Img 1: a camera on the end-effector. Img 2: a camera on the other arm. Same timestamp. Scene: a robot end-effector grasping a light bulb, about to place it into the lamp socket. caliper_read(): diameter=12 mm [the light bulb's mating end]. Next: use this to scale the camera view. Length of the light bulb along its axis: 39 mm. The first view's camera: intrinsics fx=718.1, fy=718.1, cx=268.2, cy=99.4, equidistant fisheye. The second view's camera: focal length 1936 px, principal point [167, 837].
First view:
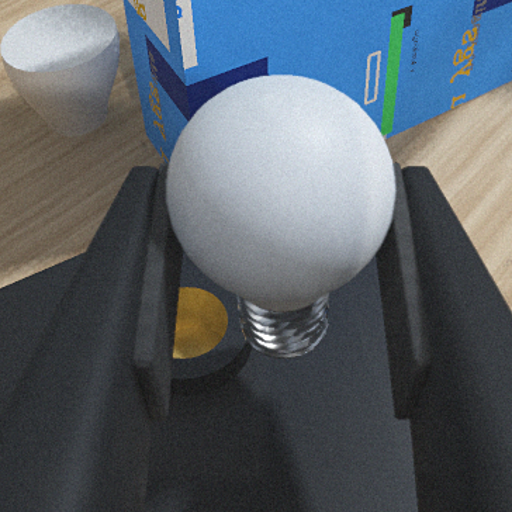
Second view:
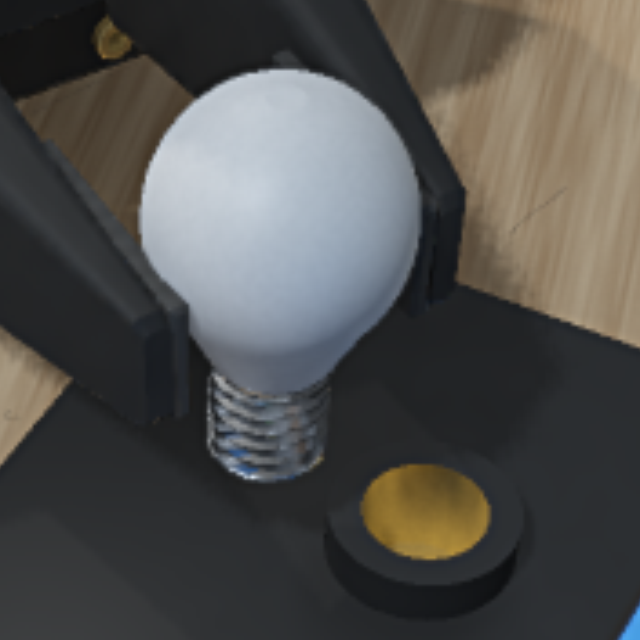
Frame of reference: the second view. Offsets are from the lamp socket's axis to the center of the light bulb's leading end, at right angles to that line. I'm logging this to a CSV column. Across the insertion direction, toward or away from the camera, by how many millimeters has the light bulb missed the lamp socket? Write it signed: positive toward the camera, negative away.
3.1
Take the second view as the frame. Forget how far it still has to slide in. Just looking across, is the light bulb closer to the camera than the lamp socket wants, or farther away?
closer
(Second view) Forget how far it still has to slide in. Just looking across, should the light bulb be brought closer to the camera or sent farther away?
farther away
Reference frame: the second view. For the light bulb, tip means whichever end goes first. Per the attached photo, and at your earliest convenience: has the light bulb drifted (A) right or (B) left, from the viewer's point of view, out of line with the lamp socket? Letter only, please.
B
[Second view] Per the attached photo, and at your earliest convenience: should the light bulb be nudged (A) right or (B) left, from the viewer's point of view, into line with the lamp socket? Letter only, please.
A
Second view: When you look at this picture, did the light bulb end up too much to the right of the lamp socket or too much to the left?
left
